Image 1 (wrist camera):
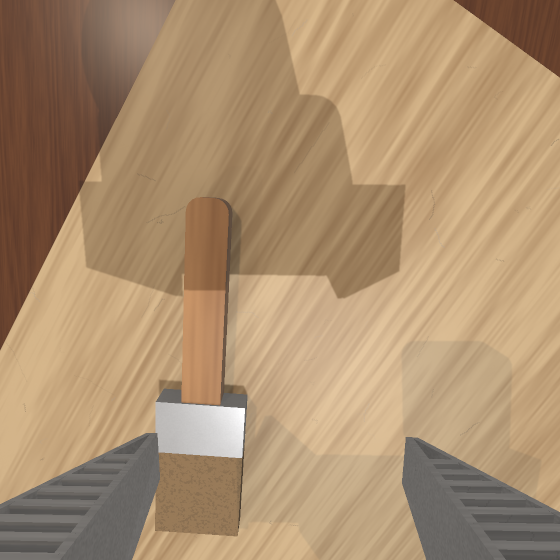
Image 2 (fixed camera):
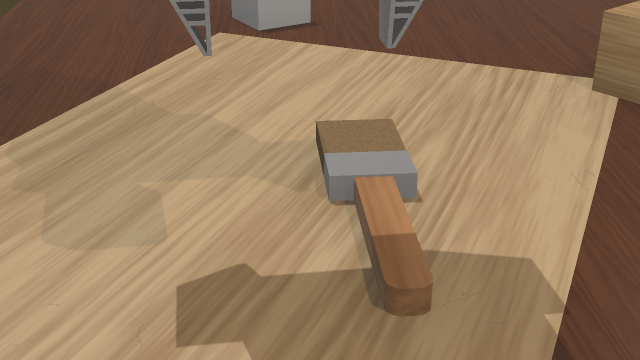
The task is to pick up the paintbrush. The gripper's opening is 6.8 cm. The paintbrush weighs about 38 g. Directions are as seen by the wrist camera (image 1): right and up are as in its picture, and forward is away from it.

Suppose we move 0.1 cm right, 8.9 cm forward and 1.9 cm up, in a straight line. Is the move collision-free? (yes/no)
no

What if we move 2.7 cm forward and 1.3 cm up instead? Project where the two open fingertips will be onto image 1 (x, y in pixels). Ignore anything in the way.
[182, 382] and [379, 385]

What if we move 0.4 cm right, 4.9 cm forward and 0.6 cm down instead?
[205, 416] and [374, 419]

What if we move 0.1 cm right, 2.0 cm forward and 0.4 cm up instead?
[179, 417] and [386, 420]

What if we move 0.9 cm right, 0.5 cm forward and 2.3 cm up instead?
[195, 370] and [429, 374]
